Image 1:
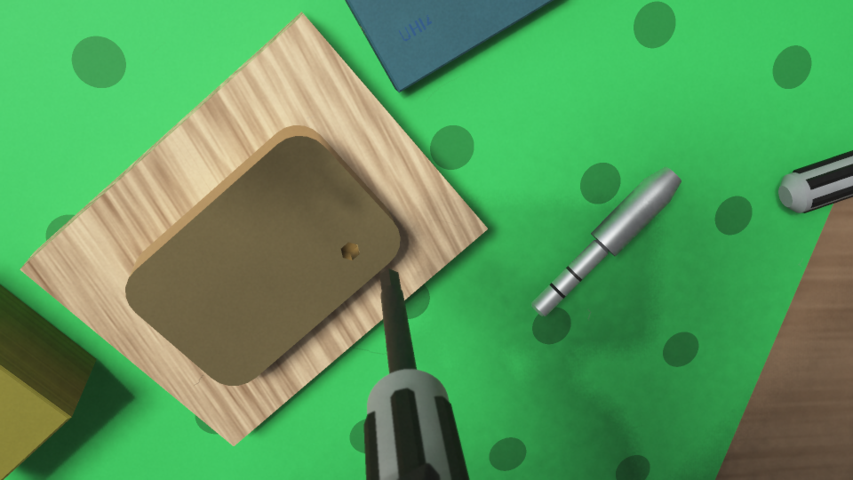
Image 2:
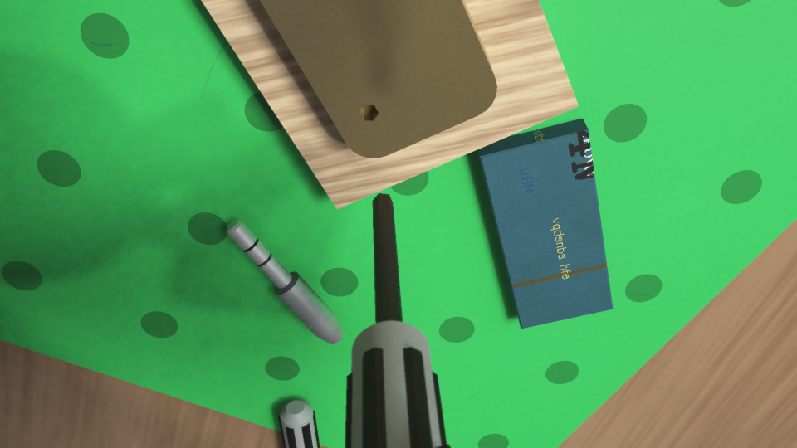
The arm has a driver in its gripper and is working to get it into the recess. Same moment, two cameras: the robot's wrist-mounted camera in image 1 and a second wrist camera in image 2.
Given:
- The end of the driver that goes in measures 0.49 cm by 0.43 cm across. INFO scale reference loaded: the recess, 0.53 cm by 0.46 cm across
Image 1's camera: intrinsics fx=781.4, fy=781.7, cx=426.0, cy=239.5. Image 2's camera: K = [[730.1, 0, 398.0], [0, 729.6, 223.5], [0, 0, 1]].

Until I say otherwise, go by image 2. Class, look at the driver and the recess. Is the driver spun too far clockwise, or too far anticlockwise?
clockwise
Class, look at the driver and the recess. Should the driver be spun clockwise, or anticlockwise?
anticlockwise
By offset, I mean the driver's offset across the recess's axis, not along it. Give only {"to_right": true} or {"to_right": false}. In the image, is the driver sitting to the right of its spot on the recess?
{"to_right": true}
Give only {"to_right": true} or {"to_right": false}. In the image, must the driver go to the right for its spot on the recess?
{"to_right": false}
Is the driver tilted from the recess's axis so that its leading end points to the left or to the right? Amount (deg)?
Left, 1°
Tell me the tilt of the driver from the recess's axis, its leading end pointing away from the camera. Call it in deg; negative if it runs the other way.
5
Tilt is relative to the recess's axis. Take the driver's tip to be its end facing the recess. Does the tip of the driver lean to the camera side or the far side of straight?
It leans to the far side, by 5°.
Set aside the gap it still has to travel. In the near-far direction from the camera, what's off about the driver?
It's too far from the camera.
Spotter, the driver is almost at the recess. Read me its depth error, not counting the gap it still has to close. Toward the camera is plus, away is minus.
-6.6 mm
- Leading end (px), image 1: [389, 277]
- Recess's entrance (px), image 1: [350, 251]
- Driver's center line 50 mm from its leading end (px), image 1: [405, 389]
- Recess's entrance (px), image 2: [368, 112]
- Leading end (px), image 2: [382, 201]
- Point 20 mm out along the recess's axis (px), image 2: [368, 149]
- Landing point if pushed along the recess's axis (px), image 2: [381, 134]
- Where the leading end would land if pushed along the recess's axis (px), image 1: [371, 233]
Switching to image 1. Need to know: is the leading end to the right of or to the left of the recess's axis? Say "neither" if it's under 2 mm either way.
Right
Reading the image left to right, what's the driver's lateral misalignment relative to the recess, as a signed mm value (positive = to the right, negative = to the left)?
+6.9 mm
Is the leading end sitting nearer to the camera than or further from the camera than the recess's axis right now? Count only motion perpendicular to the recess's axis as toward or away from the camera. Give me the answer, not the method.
Nearer
